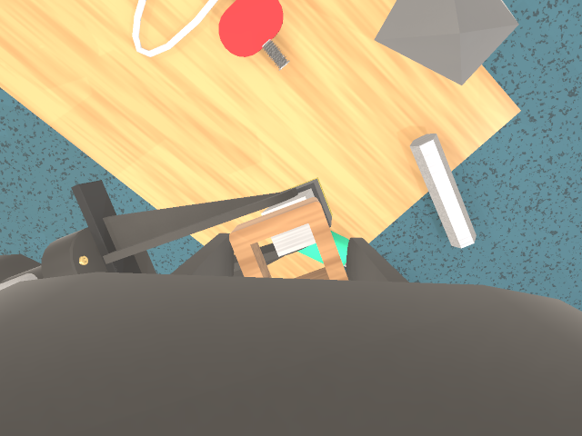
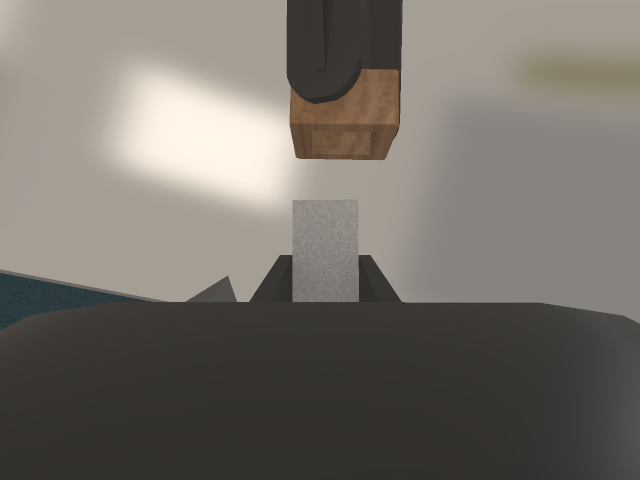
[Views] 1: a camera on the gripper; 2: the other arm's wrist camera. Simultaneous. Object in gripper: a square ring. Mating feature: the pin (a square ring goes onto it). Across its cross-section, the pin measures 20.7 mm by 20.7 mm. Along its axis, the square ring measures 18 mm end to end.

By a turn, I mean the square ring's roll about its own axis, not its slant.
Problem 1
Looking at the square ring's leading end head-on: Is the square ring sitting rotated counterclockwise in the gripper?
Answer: no

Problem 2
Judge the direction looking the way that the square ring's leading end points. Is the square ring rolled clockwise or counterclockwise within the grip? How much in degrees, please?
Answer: counterclockwise, 22°

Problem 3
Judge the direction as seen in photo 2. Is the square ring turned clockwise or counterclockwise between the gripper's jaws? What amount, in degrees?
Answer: clockwise, 22°
